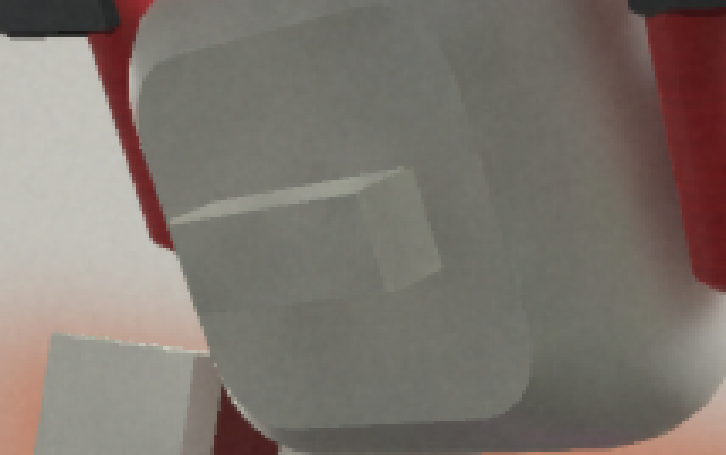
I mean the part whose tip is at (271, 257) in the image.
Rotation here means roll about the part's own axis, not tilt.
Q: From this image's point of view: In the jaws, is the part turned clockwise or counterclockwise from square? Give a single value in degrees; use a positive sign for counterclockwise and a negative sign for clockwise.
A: 9.1
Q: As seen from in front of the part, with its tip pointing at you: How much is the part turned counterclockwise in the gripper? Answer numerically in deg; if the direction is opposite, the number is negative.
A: 9.1
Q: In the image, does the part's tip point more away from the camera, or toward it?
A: toward
